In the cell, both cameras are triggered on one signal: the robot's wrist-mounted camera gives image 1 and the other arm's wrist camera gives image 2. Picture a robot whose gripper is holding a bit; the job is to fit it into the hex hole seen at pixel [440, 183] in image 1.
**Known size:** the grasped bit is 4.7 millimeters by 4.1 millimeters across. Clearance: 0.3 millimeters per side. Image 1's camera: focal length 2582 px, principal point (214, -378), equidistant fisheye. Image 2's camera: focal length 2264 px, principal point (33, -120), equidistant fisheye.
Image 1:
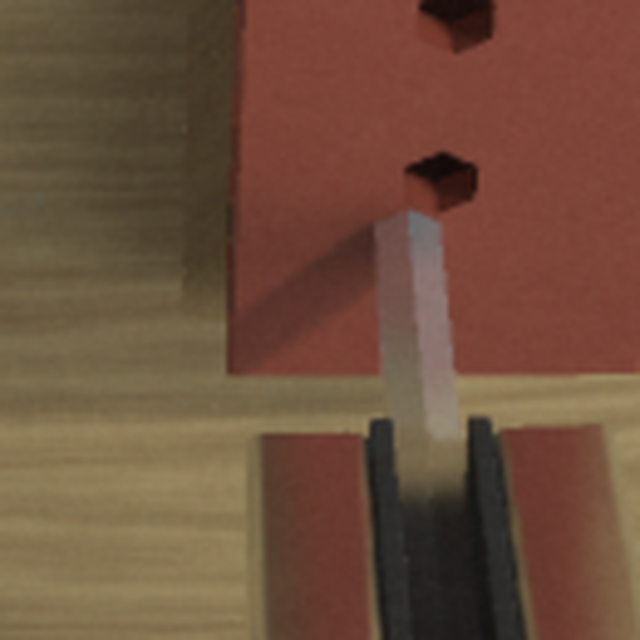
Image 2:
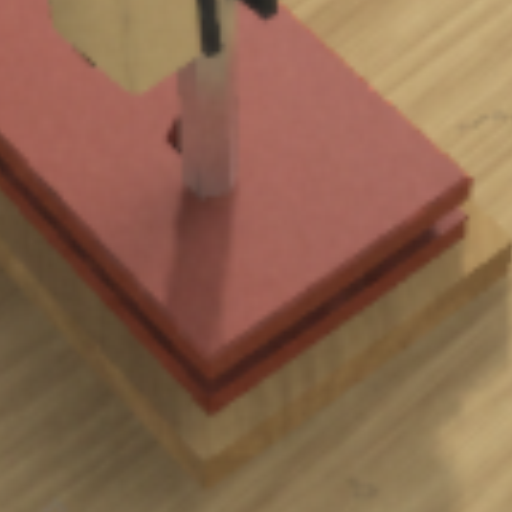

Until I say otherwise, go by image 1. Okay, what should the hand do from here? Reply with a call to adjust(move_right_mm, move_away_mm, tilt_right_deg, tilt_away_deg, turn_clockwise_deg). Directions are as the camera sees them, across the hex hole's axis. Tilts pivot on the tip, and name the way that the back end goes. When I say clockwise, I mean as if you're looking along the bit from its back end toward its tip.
adjust(2.4, -3.9, 0, 0, 2)
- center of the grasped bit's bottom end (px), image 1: (406, 233)
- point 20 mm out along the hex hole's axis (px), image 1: (464, 417)
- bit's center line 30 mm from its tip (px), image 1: (436, 603)
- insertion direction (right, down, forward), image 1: [0.00, -0.49, 0.87]
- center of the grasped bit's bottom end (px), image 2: (210, 178)
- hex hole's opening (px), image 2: (196, 136)
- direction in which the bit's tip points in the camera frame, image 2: [0.08, 0.69, 0.72]
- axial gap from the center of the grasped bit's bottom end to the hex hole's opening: 0.1 mm
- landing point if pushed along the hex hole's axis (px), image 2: (210, 179)
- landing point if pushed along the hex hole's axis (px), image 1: (405, 232)
